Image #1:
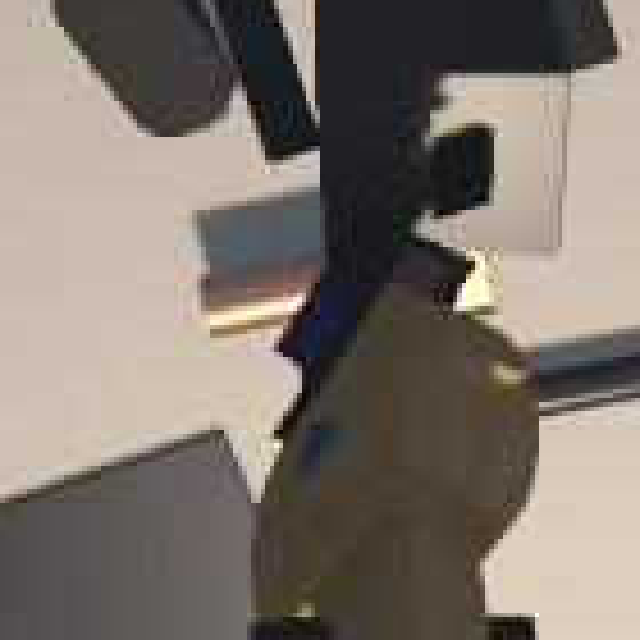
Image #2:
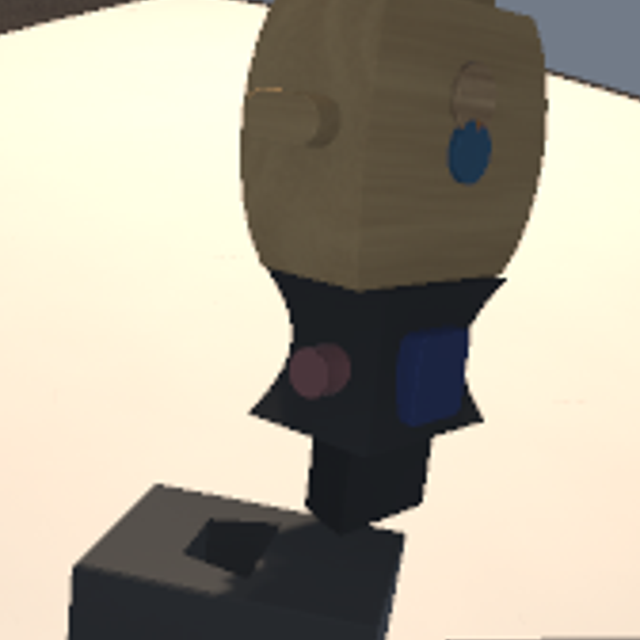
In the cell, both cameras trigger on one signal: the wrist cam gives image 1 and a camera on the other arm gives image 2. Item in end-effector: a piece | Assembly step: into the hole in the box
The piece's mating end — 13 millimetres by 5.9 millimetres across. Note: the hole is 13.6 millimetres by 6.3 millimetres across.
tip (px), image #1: (370, 256)
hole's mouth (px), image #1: (462, 166)
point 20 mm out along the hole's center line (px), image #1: (479, 279)
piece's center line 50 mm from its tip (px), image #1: (396, 611)
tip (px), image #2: (357, 510)
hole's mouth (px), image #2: (230, 542)
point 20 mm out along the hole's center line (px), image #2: (258, 318)
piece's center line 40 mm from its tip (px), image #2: (411, 75)
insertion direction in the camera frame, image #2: [-0.10, 0.92, 0.37]
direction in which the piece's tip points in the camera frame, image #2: [-0.07, 0.92, 0.40]
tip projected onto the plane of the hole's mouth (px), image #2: (354, 526)
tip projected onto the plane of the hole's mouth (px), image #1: (369, 248)

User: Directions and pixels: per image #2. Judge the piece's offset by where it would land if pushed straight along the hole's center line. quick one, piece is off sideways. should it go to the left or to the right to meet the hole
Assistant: to the left

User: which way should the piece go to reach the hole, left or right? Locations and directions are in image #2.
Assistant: left

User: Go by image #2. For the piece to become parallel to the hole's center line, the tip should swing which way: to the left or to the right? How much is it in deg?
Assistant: left, 1°

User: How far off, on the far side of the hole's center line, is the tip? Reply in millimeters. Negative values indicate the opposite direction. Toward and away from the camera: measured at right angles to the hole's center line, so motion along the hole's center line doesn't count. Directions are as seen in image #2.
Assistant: 8

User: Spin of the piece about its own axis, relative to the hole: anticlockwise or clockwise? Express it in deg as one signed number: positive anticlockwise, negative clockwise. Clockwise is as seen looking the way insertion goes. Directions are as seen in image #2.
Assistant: -30

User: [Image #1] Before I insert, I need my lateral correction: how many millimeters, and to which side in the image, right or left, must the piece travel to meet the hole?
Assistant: 10 mm, right

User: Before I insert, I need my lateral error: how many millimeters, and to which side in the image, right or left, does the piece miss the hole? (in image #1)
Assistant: 10 mm, left
